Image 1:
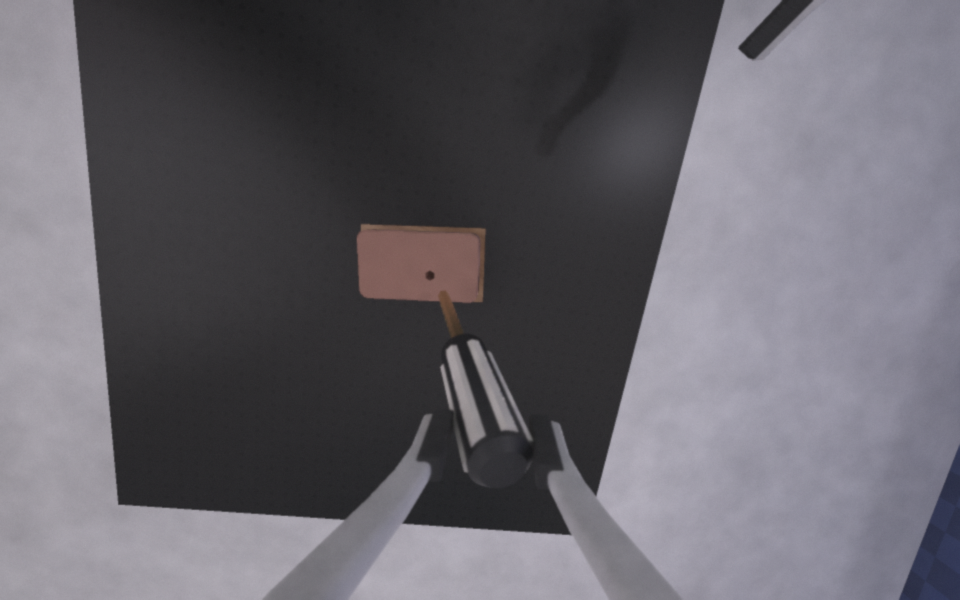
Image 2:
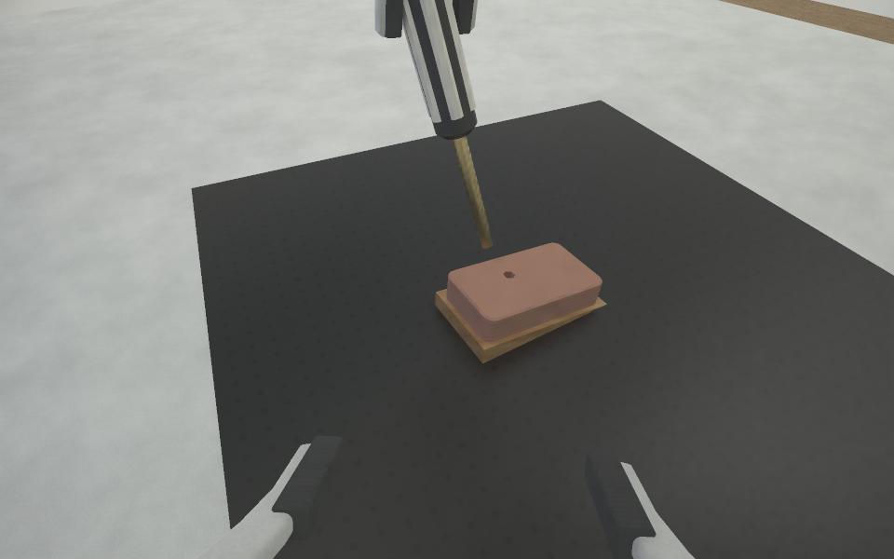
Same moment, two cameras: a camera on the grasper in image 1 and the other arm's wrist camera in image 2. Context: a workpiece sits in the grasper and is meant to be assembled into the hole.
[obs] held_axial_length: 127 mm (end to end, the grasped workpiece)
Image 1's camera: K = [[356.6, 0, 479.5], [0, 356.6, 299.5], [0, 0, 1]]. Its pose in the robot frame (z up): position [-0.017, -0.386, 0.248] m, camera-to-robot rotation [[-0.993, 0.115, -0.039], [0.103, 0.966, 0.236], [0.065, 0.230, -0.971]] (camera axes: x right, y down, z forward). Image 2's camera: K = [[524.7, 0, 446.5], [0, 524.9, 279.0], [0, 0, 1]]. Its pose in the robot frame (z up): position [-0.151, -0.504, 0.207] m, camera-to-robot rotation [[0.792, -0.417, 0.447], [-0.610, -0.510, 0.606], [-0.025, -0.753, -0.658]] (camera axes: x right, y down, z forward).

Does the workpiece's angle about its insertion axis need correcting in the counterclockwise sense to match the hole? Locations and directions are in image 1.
Yes.

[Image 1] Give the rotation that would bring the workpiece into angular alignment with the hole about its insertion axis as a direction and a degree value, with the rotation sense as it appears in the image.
anticlockwise 24 deg

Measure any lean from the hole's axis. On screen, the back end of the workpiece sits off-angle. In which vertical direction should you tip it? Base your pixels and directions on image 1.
Up

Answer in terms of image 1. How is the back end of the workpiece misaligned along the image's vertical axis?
Tilted down

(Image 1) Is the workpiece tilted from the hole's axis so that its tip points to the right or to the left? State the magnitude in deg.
left, 16 degrees

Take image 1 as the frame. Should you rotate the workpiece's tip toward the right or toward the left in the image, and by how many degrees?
Toward the right, 16°

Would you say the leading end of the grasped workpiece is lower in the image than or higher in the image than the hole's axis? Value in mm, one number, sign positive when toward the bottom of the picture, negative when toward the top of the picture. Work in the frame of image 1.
9

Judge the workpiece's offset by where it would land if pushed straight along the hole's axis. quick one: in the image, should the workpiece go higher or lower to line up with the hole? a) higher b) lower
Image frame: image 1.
a
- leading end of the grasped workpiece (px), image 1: (443, 294)
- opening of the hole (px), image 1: (429, 275)
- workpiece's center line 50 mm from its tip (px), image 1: (457, 335)
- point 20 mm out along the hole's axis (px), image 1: (423, 281)
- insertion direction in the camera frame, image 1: [0.06, -0.23, 0.97]
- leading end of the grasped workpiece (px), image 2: (487, 245)
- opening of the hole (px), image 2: (509, 274)
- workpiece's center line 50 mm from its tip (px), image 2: (464, 159)
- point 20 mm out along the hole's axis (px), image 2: (515, 244)
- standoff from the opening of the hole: 17 mm
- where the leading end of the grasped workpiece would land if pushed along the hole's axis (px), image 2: (483, 271)
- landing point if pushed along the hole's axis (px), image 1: (447, 289)

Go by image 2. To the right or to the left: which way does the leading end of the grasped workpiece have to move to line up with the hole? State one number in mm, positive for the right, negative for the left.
14

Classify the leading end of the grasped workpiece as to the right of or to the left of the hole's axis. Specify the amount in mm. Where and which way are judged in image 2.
left, 14 mm
